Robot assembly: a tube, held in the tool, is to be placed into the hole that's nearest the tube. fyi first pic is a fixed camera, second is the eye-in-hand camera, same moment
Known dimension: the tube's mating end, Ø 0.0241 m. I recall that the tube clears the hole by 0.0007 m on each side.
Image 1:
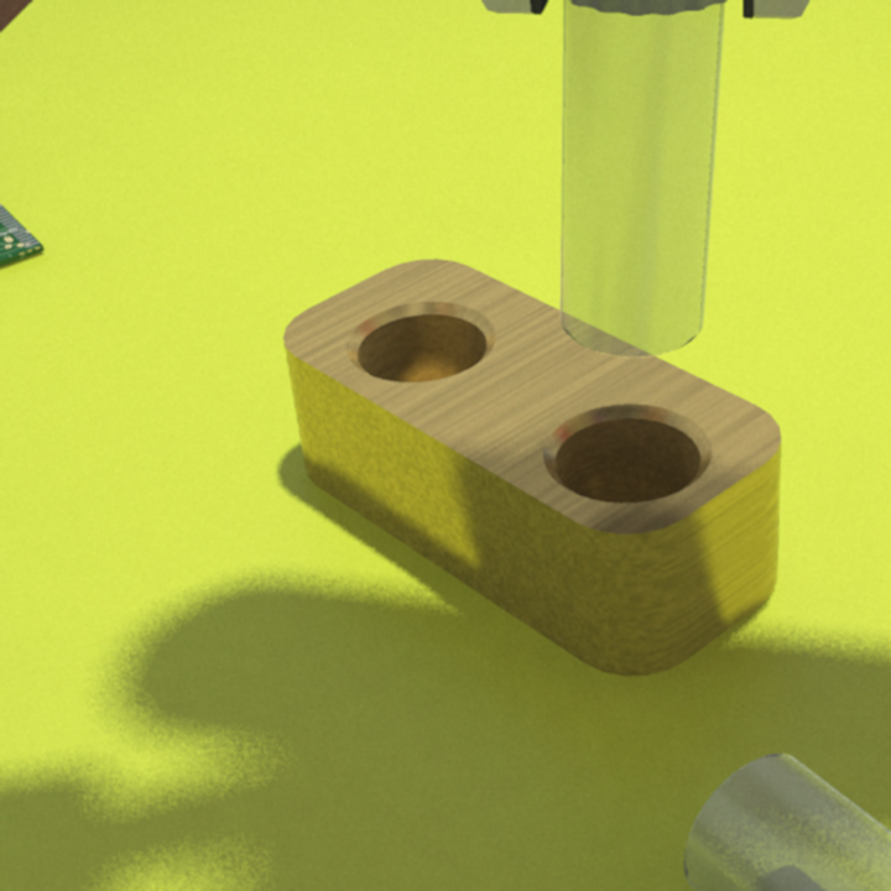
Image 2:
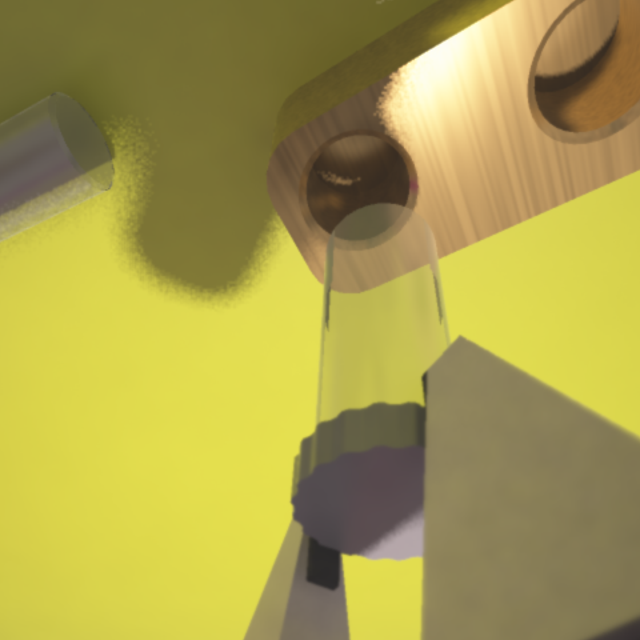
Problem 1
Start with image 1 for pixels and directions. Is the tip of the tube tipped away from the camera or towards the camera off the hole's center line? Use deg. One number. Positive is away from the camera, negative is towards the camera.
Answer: 1
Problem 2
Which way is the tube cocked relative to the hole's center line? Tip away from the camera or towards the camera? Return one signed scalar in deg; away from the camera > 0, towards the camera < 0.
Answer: 1
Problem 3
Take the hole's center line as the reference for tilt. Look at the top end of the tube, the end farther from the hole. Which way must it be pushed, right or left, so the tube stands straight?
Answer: Left
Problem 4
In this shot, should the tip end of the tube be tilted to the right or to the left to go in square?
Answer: It should be tilted to the right.
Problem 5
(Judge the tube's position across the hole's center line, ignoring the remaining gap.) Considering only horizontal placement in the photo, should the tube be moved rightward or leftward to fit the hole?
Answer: It should be moved leftward.
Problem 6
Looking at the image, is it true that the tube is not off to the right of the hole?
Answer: No
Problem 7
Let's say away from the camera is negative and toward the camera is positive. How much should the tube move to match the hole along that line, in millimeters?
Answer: +5 mm
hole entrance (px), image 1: (627, 451)
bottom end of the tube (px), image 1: (631, 322)
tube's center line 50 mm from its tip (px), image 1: (642, 43)
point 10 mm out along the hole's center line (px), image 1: (625, 404)
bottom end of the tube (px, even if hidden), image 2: (379, 254)
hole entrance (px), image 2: (357, 194)
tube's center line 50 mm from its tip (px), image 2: (387, 419)
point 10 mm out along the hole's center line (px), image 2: (359, 213)
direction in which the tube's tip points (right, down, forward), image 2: [0.07, -0.79, 0.62]
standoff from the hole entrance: 23 mm
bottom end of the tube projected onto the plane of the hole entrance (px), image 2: (374, 206)
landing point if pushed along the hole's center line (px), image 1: (635, 434)
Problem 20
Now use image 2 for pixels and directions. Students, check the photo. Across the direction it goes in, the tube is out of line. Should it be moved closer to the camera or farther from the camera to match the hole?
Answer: Closer
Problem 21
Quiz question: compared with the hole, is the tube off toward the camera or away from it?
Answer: Away from it
